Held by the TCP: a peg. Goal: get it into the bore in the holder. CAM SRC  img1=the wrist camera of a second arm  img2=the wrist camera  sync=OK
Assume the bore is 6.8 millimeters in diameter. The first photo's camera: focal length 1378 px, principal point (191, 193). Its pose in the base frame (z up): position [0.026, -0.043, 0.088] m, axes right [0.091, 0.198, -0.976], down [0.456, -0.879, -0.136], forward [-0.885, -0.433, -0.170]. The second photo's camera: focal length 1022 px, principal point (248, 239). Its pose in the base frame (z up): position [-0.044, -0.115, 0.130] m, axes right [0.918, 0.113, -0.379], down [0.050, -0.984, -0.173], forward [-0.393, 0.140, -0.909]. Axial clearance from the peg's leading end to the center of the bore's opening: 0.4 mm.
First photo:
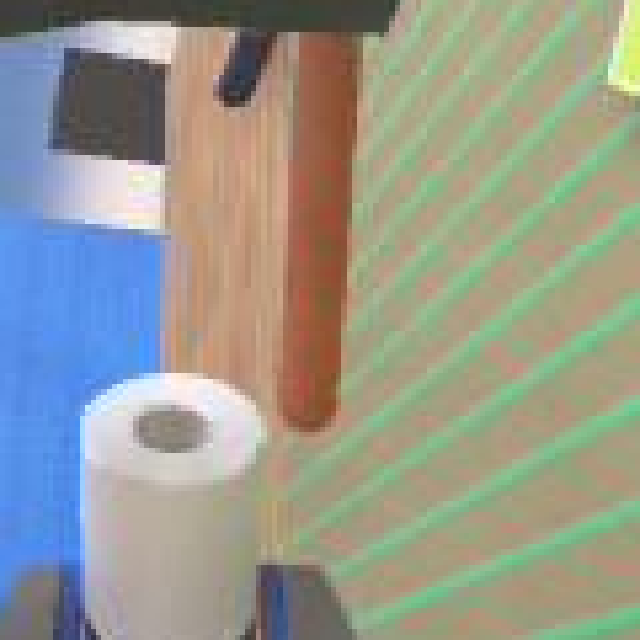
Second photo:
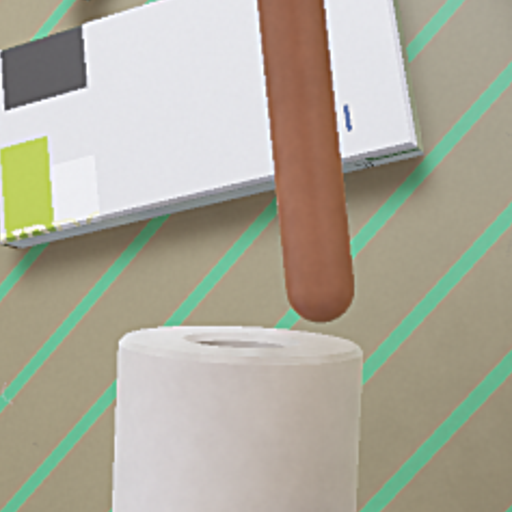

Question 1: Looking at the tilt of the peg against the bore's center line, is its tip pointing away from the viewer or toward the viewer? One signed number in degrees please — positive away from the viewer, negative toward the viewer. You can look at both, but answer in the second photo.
-5
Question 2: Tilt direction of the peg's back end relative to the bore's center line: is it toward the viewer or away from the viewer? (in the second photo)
Away
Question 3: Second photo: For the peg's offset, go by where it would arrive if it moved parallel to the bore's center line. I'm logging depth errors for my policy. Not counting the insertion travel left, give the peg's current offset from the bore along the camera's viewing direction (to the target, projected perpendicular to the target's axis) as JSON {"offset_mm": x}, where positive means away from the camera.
{"offset_mm": 9.9}
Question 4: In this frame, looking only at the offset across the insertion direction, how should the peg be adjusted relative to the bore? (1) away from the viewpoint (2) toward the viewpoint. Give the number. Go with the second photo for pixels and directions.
2
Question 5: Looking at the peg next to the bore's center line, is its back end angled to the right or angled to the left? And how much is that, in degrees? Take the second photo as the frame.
Left, 8 degrees
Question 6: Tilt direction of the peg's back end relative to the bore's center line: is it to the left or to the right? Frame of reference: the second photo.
Left
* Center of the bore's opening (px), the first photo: (172, 425)
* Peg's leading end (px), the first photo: (306, 429)
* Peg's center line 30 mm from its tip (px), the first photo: (326, 89)
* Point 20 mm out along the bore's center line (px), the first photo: (175, 222)
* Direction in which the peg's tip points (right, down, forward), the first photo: [-0.03, 0.95, 0.30]
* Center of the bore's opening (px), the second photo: (241, 339)
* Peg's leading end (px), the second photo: (323, 322)
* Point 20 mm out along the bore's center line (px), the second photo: (254, 38)
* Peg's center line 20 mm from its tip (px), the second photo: (297, 64)
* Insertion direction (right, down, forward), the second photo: [-0.04, 1.00, 0.03]
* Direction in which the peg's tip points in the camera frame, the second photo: [0.10, 0.99, -0.06]
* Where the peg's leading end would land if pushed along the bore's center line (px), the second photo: (323, 327)
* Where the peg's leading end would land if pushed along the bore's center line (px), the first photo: (305, 432)
